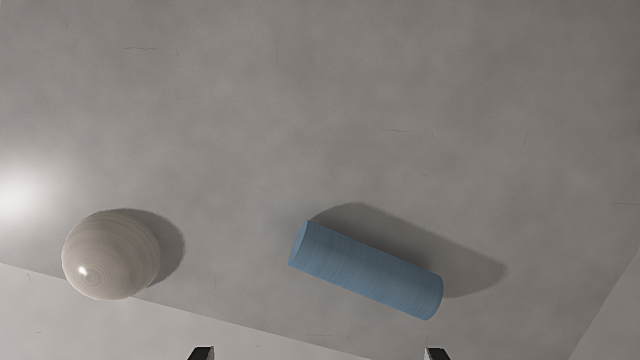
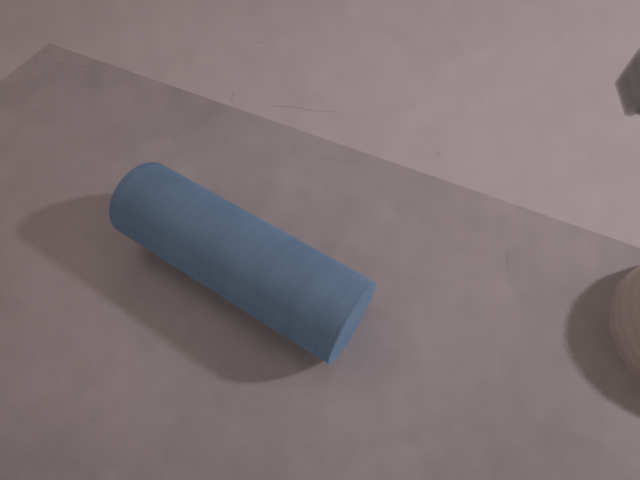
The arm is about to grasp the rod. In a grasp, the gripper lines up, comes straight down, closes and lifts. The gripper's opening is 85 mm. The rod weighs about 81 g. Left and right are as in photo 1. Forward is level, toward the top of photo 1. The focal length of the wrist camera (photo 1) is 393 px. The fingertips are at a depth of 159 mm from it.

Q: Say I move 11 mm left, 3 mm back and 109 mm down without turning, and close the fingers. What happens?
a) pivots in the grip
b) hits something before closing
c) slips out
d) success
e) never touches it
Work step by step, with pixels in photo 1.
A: Open fingertips: (240, 237) and (367, 238)
Their height above the table: 19 mm
Way in: clear.
The fingers overlap it by 14 mm from their tips.
They meet a corner or a slope.
That's too steep for friction to hold.
Answer: c

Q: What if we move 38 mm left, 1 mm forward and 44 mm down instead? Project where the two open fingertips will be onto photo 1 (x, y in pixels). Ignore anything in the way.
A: (162, 286) and (329, 287)

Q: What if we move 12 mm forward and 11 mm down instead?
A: (219, 308) and (420, 309)
